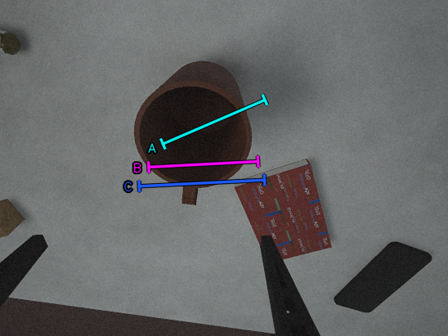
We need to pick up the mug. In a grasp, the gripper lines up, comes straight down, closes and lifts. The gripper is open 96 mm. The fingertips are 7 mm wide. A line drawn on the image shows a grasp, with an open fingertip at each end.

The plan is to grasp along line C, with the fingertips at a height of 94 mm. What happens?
A finger catches its edge, and pushes it aside.
